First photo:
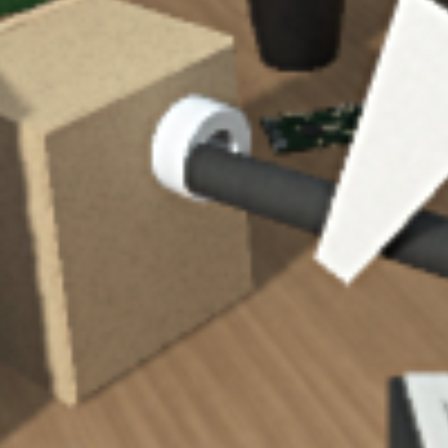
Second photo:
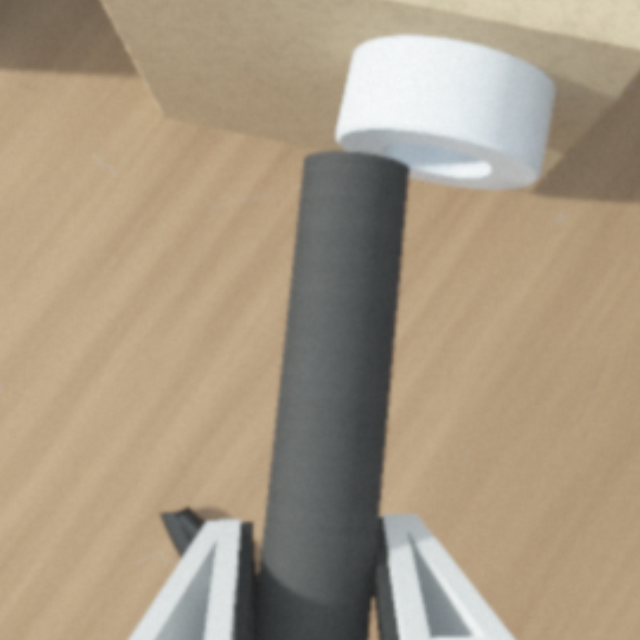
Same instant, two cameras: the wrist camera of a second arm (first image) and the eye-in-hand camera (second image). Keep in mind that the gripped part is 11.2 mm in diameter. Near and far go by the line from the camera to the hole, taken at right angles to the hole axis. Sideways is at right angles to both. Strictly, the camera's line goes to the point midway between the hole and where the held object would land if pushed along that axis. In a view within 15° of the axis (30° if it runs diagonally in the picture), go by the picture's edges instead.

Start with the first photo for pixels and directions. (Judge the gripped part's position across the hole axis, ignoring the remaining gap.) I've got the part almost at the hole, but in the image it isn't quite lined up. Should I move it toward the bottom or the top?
top
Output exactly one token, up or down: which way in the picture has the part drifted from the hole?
down
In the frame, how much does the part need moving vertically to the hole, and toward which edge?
4.0 mm, toward the top edge
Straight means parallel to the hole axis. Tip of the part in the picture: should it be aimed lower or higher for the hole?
higher
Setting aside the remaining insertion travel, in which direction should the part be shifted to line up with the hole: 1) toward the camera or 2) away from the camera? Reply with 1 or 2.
2
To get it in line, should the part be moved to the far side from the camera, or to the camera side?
To the far side from the camera, 7.2 mm.
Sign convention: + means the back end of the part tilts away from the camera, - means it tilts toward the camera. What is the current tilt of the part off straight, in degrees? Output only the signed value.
+5
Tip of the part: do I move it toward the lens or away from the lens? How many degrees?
Away from the lens, 5°
